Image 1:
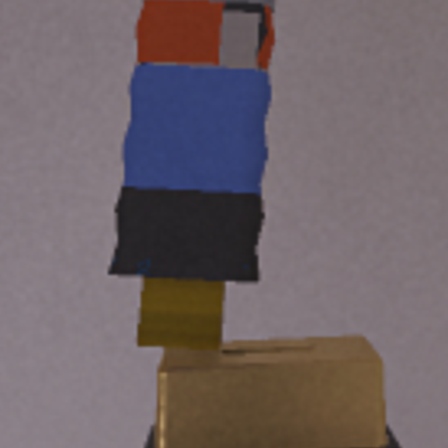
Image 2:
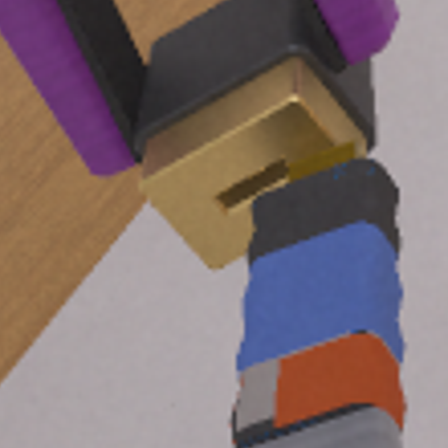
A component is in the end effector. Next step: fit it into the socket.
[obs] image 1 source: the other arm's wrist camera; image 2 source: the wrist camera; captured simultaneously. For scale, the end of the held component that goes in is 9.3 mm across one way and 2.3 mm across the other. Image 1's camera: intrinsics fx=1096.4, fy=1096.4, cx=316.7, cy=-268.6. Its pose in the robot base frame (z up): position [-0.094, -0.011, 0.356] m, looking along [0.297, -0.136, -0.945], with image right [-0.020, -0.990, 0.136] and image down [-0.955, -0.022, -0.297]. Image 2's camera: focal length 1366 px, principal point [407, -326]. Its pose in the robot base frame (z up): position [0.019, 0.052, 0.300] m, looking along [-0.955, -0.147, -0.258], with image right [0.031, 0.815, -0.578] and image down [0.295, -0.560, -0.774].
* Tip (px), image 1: [178, 347]
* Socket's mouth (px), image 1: [268, 350]
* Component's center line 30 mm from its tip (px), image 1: [203, 70]
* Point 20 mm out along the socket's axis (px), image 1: [266, 159]
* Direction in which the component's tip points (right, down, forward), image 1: [-0.05, 0.91, -0.41]
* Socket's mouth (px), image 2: [254, 187]
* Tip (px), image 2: [326, 157]
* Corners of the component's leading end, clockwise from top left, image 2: [290, 163], [355, 139], [363, 150], [298, 175]
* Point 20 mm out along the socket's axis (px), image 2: [248, 314]
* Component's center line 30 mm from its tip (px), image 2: [319, 375]
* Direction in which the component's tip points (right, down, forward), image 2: [-0.03, -0.43, 0.90]
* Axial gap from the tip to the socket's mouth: 1 mm
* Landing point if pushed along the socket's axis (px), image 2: [326, 154]
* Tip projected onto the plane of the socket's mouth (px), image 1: [178, 352]
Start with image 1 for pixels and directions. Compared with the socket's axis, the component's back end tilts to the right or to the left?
Right
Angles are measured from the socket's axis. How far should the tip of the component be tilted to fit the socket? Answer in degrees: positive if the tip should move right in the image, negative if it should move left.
+5°
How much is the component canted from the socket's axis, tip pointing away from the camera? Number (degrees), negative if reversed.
-3
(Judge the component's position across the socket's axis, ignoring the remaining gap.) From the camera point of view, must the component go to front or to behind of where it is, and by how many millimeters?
To front, 1 mm
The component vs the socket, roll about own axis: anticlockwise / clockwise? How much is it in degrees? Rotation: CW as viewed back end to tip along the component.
Clockwise, 7 degrees
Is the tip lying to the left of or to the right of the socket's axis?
Left
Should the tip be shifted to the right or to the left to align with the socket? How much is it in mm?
Right, 10 mm
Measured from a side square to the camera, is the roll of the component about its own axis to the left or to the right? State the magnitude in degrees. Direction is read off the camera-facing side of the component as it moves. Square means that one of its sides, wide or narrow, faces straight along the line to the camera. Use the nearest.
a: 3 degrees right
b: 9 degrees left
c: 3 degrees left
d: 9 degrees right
b
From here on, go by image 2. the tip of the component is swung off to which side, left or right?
right
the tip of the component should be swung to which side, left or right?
left
